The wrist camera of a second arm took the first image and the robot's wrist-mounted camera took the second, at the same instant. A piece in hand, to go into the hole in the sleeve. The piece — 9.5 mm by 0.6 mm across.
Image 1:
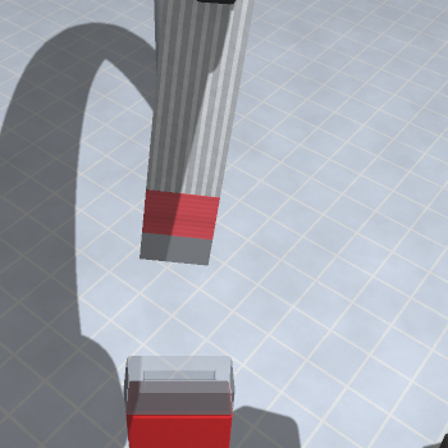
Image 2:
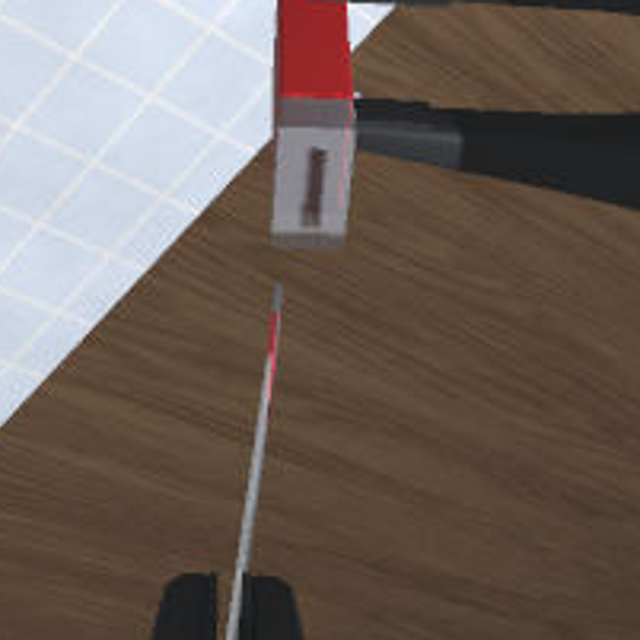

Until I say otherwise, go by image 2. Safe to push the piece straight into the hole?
Not yet. Tilt the piece's rear end 4.8° to the right and 7.4° further from the camera, pivoting on its tip. Move the piece 4 mm to the right. Then slide it straight in.
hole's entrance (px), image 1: [179, 373]
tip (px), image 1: [173, 261]
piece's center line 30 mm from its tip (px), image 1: [206, 16]
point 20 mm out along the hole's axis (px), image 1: [179, 267]
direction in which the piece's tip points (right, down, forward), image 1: [-0.12, 0.82, 0.56]
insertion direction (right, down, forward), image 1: [0.00, 0.77, 0.64]
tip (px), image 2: [276, 323]
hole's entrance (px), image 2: [312, 190]
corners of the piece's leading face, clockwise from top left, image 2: [275, 283], [282, 284], [277, 362], [271, 361]
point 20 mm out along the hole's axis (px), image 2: [316, 332]
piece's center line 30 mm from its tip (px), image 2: [242, 575]
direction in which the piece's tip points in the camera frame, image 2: [0.11, -0.55, 0.82]
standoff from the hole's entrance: 18 mm
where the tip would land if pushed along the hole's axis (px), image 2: [276, 194]
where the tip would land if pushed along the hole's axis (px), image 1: [174, 357]
